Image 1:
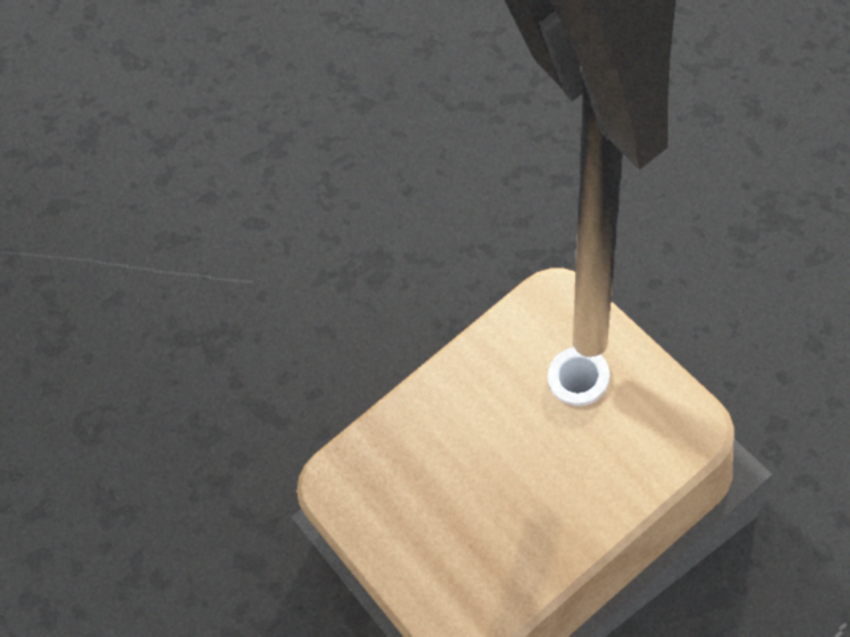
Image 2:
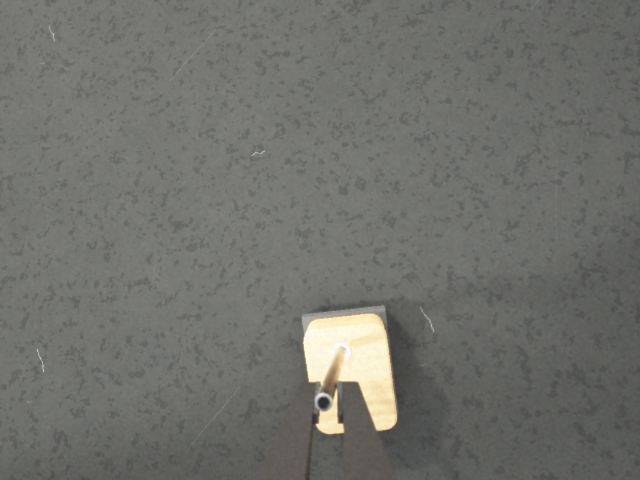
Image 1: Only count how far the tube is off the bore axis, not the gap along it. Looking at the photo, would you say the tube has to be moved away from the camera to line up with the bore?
No
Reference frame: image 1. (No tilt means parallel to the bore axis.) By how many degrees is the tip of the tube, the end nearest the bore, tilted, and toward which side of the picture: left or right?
8° to the left
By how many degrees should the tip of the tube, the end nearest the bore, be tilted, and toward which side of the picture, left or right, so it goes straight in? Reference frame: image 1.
8° to the right
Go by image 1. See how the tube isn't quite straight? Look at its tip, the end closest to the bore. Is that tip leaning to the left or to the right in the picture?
Left
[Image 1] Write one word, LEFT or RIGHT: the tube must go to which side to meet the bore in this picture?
LEFT
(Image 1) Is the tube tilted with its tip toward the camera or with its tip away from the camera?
It's tilted 7° with its tip toward the camera.
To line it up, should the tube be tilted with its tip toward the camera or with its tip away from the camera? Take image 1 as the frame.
Tilt it 7° with its tip away from the camera.
